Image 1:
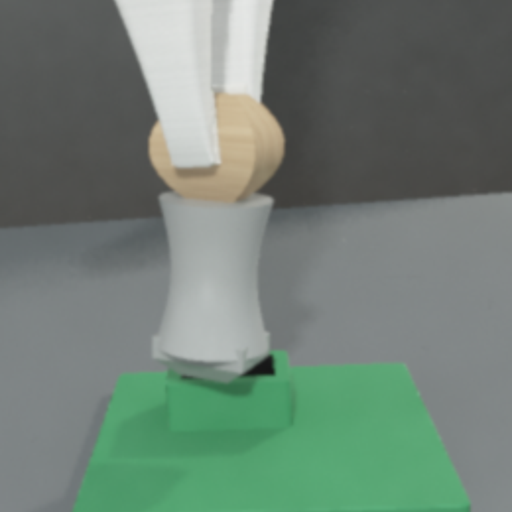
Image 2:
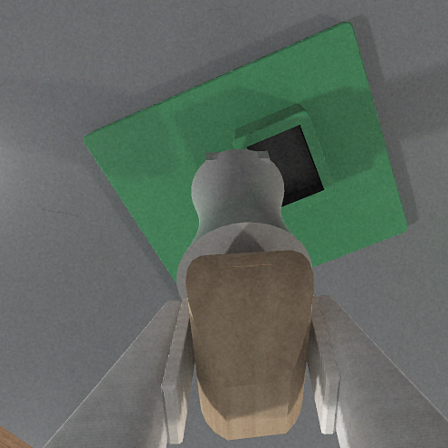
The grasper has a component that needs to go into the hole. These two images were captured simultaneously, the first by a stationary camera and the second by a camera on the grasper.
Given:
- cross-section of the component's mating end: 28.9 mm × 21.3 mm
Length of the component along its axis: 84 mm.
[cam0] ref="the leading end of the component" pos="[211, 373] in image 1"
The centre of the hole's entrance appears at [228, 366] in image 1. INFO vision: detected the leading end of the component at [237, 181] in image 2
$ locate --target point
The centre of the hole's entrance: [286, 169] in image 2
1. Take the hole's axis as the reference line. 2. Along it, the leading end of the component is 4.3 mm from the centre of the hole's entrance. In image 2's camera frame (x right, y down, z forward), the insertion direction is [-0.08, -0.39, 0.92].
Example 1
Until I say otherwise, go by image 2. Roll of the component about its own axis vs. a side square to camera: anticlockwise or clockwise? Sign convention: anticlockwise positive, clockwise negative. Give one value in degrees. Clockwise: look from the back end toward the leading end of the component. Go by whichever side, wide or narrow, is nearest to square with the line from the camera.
-3
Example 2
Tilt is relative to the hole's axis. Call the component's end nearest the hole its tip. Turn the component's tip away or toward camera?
away
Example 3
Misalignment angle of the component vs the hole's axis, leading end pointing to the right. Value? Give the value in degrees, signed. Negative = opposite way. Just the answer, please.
-1
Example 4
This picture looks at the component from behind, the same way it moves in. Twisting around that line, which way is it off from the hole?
Clockwise.
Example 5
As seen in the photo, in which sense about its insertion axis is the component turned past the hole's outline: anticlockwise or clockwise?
clockwise
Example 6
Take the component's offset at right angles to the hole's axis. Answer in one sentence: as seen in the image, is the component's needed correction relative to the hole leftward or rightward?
Its needed correction is rightward.
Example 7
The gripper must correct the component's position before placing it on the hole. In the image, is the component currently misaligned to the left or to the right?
To the left
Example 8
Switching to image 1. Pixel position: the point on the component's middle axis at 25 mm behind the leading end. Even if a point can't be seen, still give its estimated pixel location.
[213, 291]
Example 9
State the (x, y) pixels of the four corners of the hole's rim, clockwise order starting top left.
[183, 357], [273, 354], [275, 375], [180, 379]
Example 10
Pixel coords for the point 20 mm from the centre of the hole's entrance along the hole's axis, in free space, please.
[224, 304]
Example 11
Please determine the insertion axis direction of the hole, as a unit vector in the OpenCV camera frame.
[0.06, 0.99, 0.09]
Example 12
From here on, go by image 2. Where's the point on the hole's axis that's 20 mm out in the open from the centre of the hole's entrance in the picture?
[294, 190]
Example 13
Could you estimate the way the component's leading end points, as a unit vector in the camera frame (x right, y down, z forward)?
[-0.11, -0.45, 0.88]
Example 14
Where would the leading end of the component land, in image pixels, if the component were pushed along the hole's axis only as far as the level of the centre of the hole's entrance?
[237, 177]
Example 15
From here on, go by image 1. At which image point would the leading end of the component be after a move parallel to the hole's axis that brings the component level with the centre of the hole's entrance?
[211, 387]
